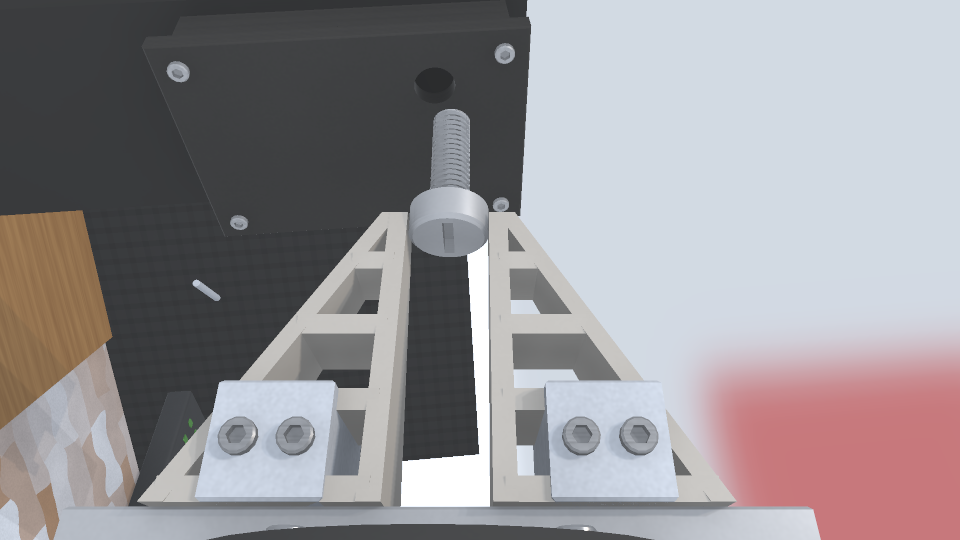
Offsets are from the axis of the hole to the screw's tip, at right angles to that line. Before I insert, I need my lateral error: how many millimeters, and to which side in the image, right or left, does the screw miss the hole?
2.9 mm, right

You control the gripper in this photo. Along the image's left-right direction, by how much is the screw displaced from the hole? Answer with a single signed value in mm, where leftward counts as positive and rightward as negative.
-2.9 mm

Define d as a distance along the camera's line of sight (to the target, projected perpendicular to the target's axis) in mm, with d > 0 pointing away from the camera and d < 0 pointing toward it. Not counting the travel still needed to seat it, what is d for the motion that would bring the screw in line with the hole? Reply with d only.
-2.5

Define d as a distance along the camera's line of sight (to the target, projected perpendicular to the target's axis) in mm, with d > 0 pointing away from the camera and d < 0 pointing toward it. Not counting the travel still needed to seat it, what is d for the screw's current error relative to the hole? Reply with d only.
2.5

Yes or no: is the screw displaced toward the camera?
No

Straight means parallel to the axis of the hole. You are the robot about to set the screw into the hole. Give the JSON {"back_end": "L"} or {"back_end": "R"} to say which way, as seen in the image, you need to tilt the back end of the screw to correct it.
{"back_end": "R"}

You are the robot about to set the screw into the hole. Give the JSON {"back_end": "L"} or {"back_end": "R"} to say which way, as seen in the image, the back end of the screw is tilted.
{"back_end": "L"}

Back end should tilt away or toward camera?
toward

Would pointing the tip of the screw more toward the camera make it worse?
Yes
